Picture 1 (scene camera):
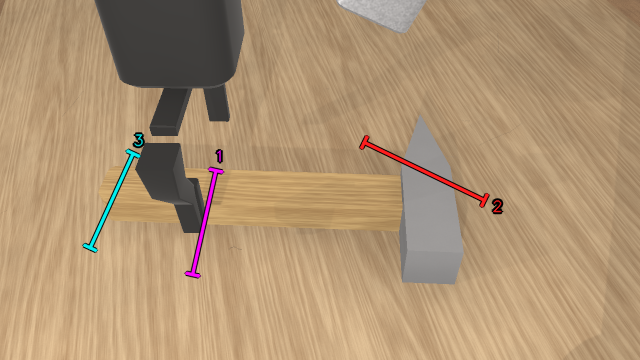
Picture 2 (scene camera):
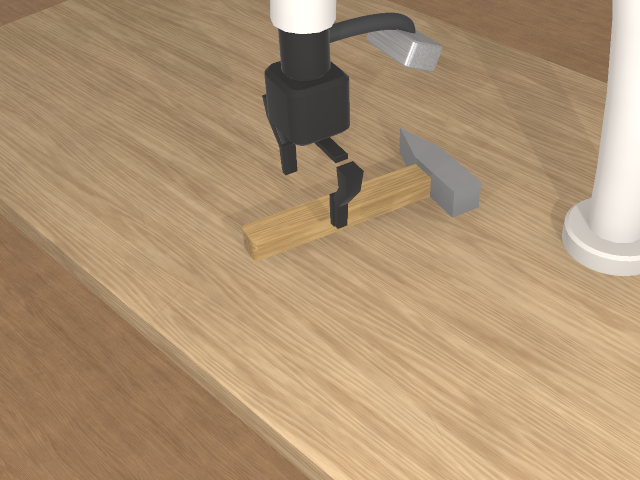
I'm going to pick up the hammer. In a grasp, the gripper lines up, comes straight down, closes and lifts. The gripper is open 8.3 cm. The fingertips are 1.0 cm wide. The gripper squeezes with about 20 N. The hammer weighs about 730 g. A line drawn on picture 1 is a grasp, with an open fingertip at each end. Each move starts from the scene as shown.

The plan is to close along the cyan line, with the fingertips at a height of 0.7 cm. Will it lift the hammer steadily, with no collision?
No

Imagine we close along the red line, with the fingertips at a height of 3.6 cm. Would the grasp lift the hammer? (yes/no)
no

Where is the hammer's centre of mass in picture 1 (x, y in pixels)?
[408, 204]
